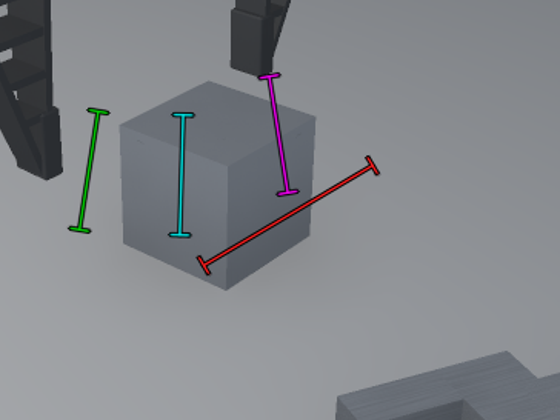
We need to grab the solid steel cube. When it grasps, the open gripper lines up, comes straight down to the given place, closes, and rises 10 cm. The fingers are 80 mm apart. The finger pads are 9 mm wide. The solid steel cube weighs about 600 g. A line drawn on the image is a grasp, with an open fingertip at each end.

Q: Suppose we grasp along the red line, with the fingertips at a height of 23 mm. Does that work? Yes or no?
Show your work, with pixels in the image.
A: Open fingertips: (203, 265) and (372, 165)
Way in: clear.
Between the pads: nothing. They close 4 mm to the side of it.
Answer: No
